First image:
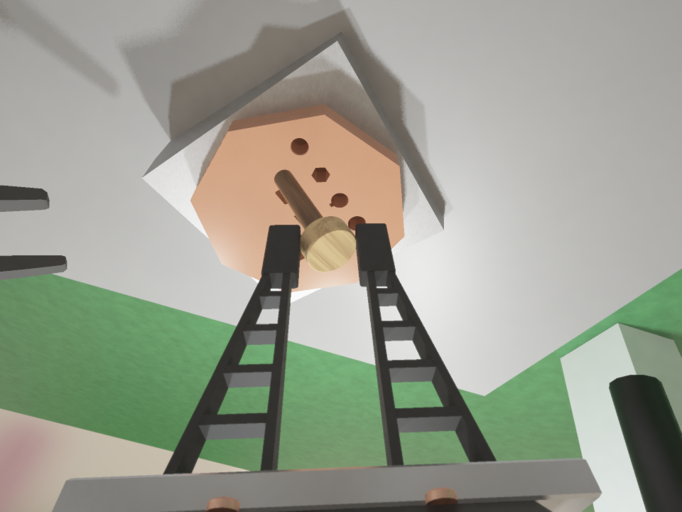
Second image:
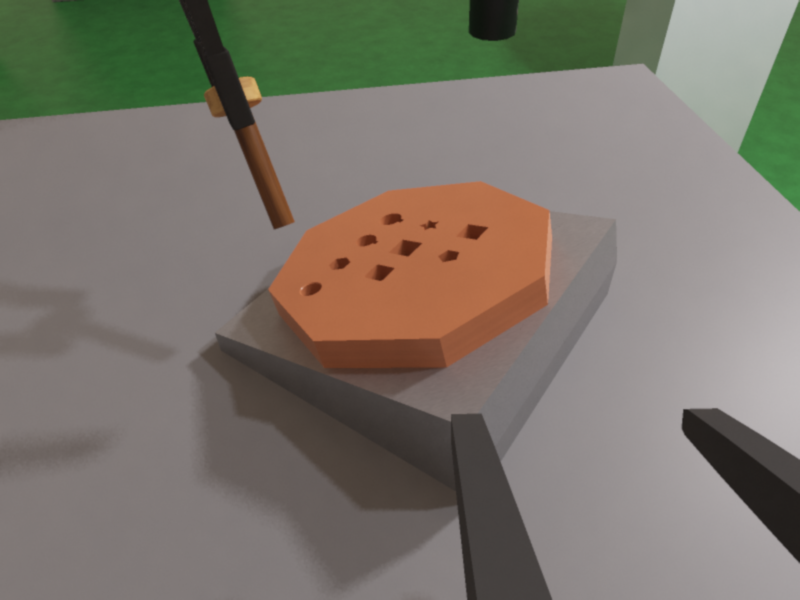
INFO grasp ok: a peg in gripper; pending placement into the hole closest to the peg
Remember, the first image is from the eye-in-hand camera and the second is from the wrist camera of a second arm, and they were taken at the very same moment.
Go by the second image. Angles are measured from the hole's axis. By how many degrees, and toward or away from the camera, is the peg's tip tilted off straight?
23 degrees, toward the camera.

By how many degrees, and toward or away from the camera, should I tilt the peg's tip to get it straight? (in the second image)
23 degrees, away from the camera.

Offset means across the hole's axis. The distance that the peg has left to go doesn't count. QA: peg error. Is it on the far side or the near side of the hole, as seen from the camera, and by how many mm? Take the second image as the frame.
Near side, 5.2 mm
